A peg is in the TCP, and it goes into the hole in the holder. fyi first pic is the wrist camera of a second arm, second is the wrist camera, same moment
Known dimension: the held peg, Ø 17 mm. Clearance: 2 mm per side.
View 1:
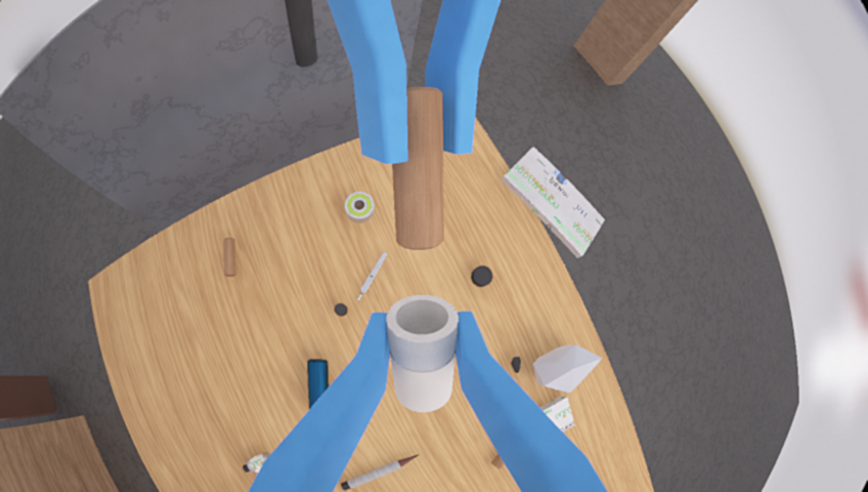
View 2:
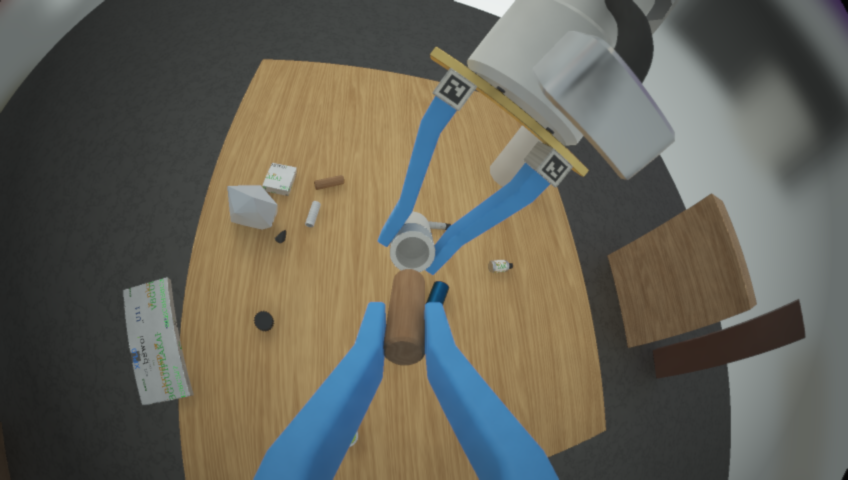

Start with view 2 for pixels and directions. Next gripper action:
Swing the peg's back end 3° right and 6° toward the camera, pivoting on its tip. Shift the peg 2.5 mm right and 4.2 mm toward the camera. Then guide it straight in.
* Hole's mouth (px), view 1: (422, 316)
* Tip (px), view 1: (420, 242)
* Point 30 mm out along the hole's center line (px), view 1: (421, 249)
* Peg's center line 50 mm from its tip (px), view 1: (416, 97)
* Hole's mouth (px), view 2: (412, 252)
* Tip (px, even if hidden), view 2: (409, 281)
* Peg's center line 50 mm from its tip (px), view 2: (403, 349)
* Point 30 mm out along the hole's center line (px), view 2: (413, 273)
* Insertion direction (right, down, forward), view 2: [-0.04, -0.33, 0.94]
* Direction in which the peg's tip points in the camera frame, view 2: [0.01, -0.43, 0.90]
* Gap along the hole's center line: 30.3 mm
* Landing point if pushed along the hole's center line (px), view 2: (408, 259)
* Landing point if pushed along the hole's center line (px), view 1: (421, 308)
